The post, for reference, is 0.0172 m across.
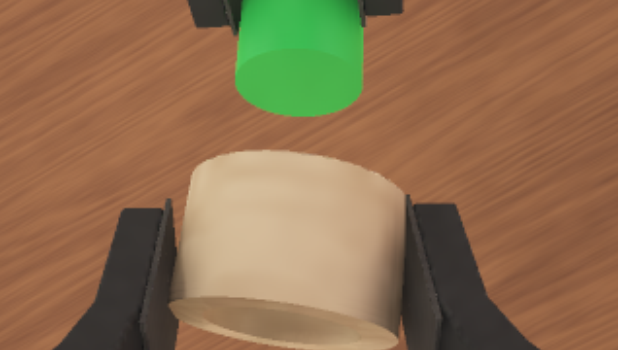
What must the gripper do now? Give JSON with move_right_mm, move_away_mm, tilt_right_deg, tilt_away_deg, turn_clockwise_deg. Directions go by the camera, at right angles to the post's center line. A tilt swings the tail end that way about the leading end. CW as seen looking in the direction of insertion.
{"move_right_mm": -0.7, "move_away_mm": 1.7, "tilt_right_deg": 4, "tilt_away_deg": -5, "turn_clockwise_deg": 0}
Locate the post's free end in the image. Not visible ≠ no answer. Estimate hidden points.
[298, 84]
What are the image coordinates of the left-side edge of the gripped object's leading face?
[192, 179]
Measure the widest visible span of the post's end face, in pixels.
128 px
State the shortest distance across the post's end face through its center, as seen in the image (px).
68 px
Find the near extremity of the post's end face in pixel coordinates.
[300, 48]
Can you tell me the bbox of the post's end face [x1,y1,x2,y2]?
[235, 48, 362, 116]
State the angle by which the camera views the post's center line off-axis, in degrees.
58°
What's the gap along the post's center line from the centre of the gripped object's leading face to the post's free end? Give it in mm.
16.6 mm
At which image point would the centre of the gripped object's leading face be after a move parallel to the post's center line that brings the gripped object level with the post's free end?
[304, 78]
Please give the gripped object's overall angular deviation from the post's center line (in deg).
7°
